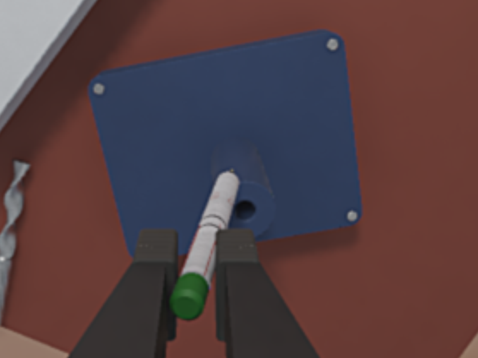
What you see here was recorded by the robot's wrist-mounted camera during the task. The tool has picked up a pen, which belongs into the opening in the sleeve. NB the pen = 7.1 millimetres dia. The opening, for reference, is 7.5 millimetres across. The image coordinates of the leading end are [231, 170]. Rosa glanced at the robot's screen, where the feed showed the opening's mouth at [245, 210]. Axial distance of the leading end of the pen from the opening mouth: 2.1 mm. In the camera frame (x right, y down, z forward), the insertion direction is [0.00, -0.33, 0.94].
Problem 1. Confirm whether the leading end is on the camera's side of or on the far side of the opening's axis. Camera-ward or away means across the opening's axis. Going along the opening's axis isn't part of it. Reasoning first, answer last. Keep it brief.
Leading end at [231, 170], opening at [245, 210]
Gap along the axis ≈ 2.1 mm
Pushed straight in, it lands at [231, 169]
Its miss has a component of 43.5 px towards the camera
Scale that way ≈ 2.64 px/mm
Offset = 43.5 / 2.64 = 16.5 mm
Answer: Camera's side

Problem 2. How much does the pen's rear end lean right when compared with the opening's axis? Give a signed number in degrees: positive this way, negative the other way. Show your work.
Leading end at [231, 170]
50 mm back along its center line: [214, 222]
If it were straight, that would be at [240, 225]
The difference has a component of 25.0 px left
At about 3.68 px/mm, that's 25.0 / 3.68 = 6.8 mm
Its rear end leans asin(6.8 / 50) = 8° that way, so its leading end points right
Answer: -8

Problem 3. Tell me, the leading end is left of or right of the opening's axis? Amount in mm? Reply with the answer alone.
Left, 2.2 mm

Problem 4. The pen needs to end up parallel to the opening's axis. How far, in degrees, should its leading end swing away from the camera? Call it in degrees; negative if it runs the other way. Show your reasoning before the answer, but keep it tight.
Leading end at [231, 170]
50 mm back along its center line: [214, 222]
If it were straight, that would be at [240, 225]
The difference has a component of 6.8 px towards the camera
At about 3.41 px/mm, that's 6.8 / 3.41 = 2.0 mm
Its rear end leans asin(2.0 / 50) = 2° that way, so its leading end points away from the camera
Answer: -2

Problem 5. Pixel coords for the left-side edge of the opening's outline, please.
[234, 212]

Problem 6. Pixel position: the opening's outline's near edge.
[243, 201]

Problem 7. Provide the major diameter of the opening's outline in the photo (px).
21 px

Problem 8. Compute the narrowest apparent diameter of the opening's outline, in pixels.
19 px

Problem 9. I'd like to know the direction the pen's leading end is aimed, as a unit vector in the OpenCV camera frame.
[0.14, -0.31, 0.94]

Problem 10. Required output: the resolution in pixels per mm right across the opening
2.8
